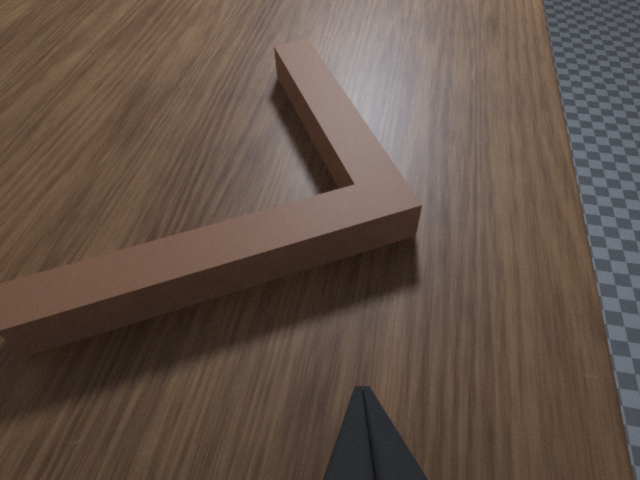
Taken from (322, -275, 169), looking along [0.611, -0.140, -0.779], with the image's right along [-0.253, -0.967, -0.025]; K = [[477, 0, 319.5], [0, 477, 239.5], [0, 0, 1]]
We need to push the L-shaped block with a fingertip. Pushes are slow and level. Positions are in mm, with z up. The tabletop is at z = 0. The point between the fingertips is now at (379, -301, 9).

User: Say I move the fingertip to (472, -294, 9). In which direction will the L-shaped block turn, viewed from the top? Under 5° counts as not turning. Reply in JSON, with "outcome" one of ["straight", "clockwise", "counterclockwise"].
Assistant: {"outcome": "straight"}

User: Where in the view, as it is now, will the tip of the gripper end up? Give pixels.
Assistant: (285, 204)

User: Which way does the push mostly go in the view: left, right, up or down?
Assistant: up

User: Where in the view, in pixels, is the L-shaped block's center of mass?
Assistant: (276, 187)
